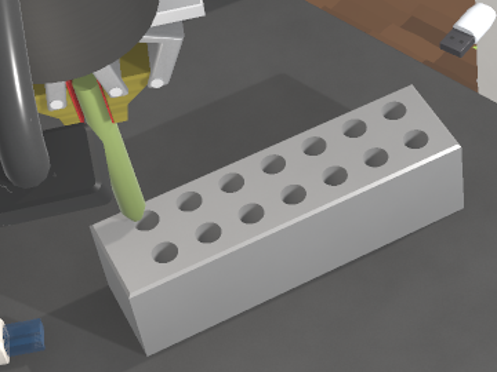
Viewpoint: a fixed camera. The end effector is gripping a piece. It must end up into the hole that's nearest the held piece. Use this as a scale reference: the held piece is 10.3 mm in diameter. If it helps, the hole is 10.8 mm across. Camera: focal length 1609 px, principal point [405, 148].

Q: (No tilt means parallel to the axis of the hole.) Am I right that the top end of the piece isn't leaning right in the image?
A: Yes

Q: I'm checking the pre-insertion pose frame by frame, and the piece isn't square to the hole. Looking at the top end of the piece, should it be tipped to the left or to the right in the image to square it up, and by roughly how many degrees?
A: To the right, about 3°

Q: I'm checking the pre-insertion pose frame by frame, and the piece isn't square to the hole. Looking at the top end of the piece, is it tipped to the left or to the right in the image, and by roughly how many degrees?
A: To the left, about 3°

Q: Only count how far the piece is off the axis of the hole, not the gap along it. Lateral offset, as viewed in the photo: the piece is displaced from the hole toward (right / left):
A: Left

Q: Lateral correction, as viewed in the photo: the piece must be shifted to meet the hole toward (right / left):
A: Right

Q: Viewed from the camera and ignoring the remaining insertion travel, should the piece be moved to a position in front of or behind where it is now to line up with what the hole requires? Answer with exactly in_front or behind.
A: in_front

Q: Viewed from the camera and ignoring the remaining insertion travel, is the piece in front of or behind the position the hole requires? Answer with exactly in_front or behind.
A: behind
